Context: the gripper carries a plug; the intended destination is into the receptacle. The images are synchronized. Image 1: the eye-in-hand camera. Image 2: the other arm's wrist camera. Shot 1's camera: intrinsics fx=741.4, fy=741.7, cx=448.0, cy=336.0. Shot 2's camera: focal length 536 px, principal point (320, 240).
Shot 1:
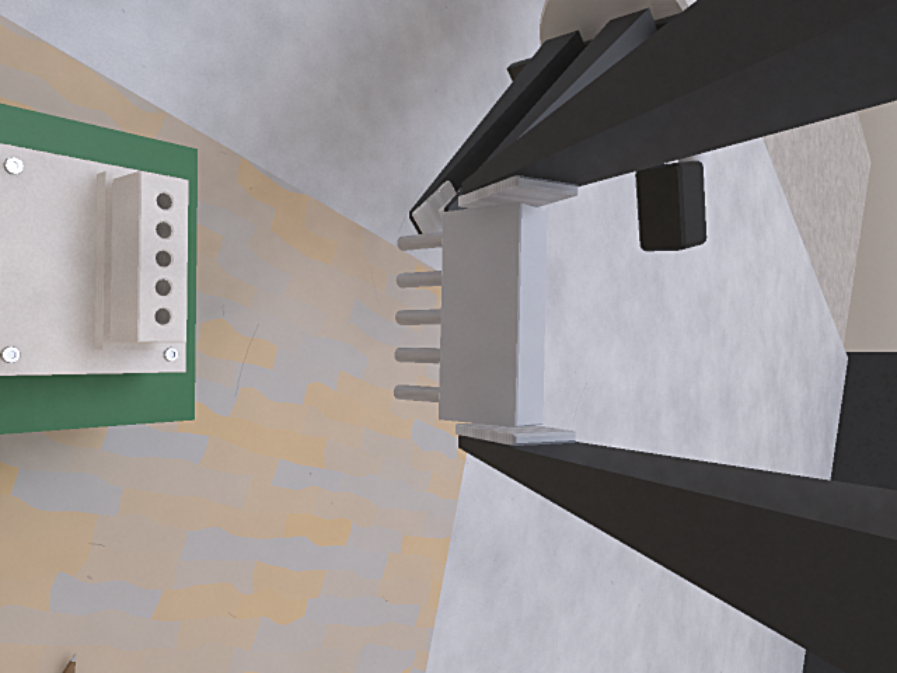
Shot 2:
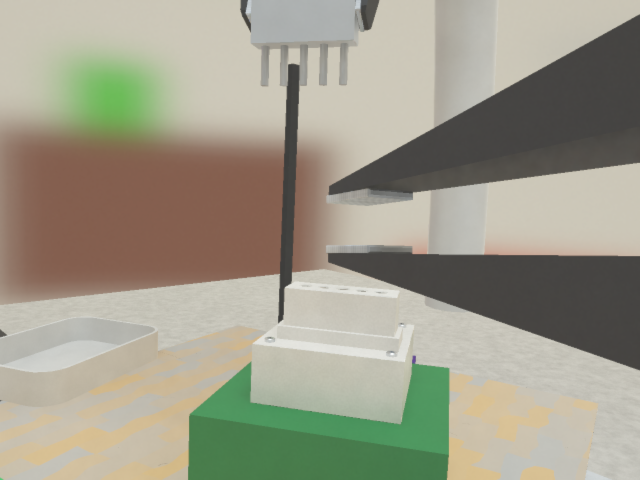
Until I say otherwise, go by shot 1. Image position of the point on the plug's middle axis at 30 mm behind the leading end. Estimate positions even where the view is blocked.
(514, 315)

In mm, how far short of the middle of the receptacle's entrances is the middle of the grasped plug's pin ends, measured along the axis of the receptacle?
81 mm

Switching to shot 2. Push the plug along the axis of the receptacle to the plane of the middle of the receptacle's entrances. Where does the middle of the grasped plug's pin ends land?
(294, 289)

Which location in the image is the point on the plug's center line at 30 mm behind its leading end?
(305, 5)

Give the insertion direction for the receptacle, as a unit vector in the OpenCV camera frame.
[-0.04, 0.99, 0.10]

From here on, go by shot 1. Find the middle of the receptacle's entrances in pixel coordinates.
(164, 258)

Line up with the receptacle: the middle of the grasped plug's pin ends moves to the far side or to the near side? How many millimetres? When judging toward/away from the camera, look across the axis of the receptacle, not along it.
Near side, 7 mm

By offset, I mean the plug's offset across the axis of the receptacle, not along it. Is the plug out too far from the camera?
Yes

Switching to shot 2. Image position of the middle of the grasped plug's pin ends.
(303, 85)

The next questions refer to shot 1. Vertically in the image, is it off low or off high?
Low

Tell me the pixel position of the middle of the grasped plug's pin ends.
(400, 317)

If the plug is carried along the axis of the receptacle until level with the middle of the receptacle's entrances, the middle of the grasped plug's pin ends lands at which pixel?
(196, 324)

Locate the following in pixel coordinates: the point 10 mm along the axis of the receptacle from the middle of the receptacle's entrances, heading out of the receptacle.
(183, 255)

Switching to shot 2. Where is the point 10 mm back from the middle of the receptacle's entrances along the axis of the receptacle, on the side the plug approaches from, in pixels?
(344, 265)

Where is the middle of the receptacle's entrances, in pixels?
(342, 288)

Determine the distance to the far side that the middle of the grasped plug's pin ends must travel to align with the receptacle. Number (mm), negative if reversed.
6

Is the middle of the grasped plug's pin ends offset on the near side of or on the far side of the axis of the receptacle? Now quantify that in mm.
Near side, 6 mm
